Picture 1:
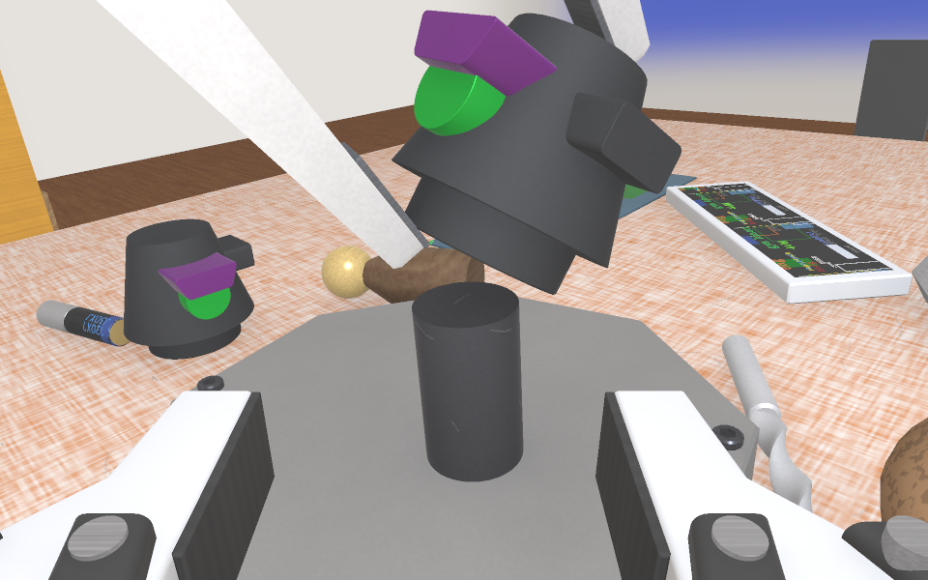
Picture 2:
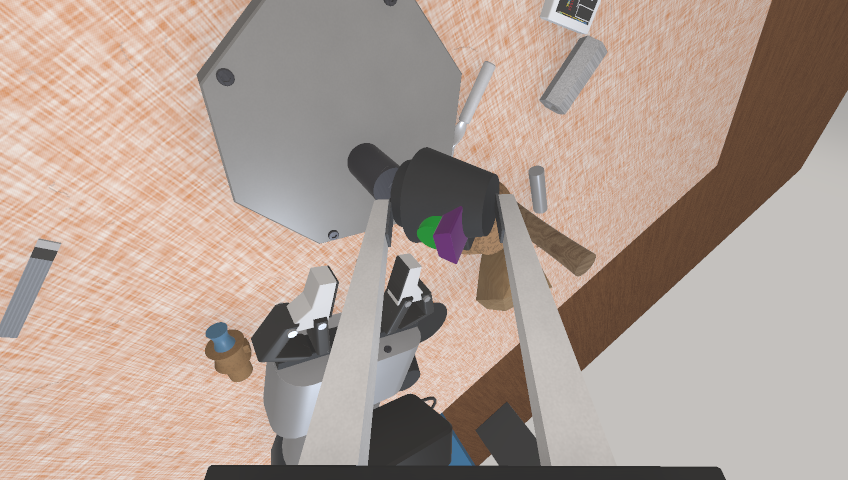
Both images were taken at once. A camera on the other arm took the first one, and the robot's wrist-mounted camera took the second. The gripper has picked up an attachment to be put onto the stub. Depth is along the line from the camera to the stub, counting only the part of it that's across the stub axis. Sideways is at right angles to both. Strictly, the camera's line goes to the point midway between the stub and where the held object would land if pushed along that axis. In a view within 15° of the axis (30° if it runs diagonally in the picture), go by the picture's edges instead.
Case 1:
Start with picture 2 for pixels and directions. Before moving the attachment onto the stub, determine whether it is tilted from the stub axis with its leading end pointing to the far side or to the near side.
near side
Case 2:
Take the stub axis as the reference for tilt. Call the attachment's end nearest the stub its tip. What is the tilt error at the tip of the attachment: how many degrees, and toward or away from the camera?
17° toward the camera
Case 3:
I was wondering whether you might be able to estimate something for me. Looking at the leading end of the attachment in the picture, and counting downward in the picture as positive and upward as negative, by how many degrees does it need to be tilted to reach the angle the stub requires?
-31°
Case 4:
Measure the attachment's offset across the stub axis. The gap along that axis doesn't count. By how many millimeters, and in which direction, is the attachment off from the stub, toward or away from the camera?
1.9 mm away from the camera
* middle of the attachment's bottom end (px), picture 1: (478, 256)
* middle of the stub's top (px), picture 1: (465, 303)
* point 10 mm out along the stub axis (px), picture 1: (462, 254)
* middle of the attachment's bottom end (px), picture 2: (407, 193)
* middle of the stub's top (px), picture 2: (392, 187)
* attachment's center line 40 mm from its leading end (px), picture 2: (488, 205)
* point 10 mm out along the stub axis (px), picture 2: (402, 196)
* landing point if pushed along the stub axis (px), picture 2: (398, 185)
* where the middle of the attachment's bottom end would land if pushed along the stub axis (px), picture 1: (480, 300)
